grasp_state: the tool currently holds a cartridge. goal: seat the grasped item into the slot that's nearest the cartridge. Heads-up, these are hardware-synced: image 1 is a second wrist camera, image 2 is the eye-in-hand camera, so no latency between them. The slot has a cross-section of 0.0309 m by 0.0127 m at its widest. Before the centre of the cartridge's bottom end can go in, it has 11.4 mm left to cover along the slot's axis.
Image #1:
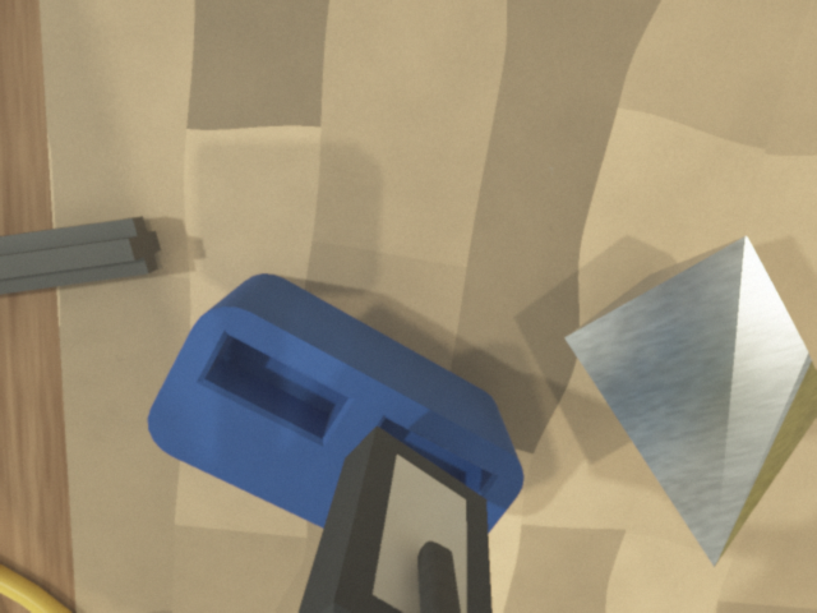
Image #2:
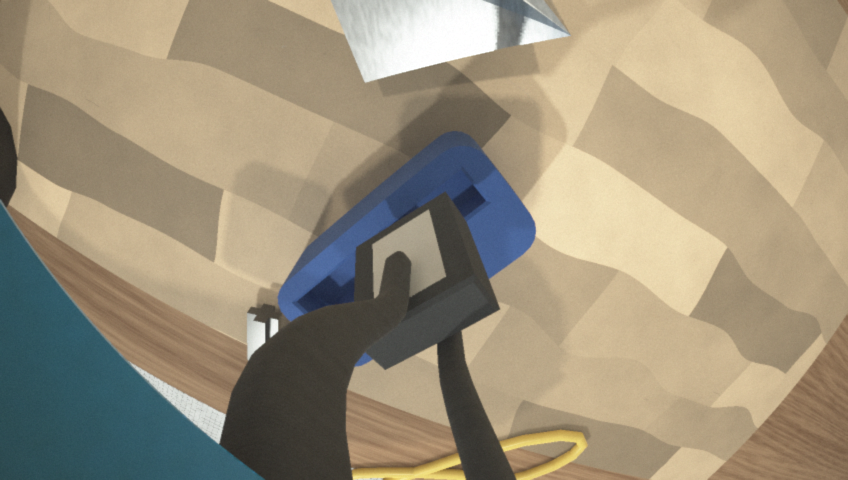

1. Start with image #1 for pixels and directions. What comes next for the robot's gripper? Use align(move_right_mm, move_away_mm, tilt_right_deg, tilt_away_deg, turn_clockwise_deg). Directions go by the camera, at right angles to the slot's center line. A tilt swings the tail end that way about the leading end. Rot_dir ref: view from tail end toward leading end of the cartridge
align(2.5, 6.5, 8, -9, -7)

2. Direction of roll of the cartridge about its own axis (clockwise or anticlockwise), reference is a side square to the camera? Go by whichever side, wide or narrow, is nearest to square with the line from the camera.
Clockwise

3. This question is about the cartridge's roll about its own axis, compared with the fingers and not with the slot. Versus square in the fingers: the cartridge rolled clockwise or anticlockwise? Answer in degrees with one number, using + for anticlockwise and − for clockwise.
-3.8
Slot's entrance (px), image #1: (426, 468)
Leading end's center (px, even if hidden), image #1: (416, 475)
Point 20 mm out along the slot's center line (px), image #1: (432, 527)
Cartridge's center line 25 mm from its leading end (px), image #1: (404, 582)
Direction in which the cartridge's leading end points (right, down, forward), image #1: [0.10, -0.43, 0.90]
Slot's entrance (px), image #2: (434, 217)
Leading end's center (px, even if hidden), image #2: (410, 232)
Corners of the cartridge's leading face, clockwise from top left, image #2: (360, 245), (443, 194), (461, 219), (380, 268)
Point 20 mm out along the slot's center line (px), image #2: (436, 241)
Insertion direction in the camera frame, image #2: [0.00, -0.38, 0.93]
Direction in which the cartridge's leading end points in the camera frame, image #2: [-0.11, -0.52, 0.84]
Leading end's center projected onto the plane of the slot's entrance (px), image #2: (411, 219)
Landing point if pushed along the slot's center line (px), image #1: (414, 446)

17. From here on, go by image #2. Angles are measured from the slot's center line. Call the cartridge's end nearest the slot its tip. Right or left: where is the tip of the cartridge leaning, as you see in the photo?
left

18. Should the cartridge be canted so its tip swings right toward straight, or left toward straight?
Right

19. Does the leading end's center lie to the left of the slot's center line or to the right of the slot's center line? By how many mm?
Left, 6.9 mm

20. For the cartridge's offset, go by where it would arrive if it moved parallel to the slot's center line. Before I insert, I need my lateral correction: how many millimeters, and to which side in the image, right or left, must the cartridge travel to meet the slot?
6.9 mm, right
